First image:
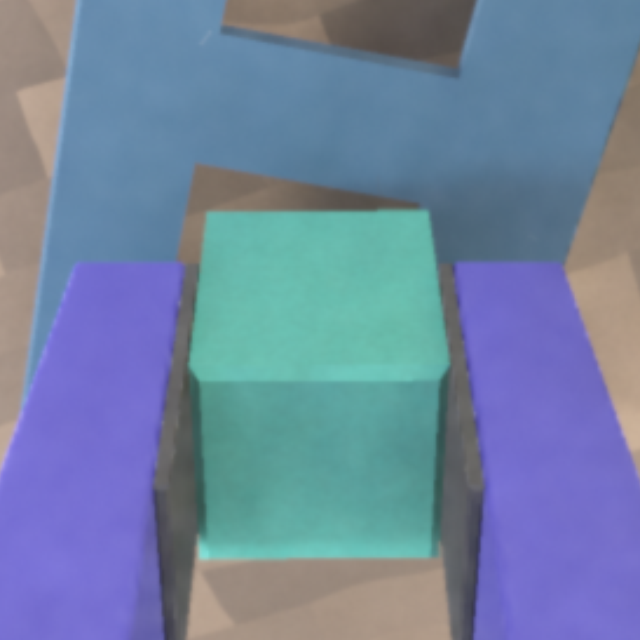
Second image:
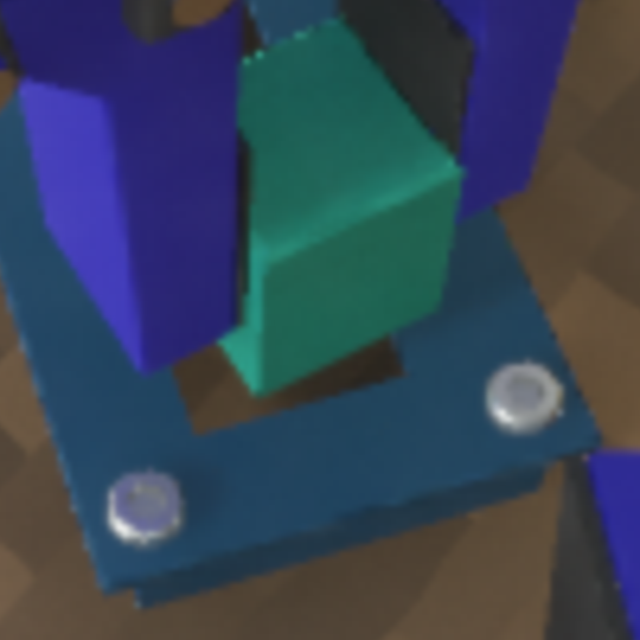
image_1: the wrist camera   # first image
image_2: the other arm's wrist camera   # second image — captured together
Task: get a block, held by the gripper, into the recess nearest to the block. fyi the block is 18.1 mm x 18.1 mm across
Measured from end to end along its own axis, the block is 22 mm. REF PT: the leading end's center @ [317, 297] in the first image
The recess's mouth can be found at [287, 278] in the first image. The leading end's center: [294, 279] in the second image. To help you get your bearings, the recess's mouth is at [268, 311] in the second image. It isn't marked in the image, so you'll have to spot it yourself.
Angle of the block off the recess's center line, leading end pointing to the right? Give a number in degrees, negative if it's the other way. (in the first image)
0
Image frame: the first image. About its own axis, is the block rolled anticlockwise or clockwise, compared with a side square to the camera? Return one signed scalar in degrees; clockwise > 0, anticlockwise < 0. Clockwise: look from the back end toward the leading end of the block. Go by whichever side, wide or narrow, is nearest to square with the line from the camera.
0
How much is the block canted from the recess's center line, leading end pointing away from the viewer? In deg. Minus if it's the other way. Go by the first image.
0
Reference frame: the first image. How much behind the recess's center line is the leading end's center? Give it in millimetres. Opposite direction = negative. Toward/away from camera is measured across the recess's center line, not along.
0
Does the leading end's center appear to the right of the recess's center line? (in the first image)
Yes
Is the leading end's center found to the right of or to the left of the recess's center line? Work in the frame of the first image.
Right
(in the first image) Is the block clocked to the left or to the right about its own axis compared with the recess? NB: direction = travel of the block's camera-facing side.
Left
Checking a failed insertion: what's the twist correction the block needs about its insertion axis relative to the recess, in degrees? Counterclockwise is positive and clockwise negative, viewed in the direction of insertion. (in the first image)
-12°
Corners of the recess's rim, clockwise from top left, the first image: [194, 162], [424, 203], [372, 384], [159, 348]
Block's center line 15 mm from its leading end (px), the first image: [318, 412]
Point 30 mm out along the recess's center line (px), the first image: [279, 529]
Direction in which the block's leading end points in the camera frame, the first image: [-0.01, -0.48, 0.88]
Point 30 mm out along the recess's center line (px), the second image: [278, 106]
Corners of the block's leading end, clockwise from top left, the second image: [164, 249], [325, 173], [425, 310], [260, 392]
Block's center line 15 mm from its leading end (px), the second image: [301, 179]
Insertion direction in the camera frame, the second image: [0.00, 0.54, 0.84]
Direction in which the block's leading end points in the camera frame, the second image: [0.00, 0.55, 0.84]
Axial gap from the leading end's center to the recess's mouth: 3 mm
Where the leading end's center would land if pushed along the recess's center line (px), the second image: [292, 297]
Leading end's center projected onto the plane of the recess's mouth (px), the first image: [317, 277]
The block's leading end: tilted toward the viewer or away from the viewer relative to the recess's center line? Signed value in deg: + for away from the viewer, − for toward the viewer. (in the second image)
-1
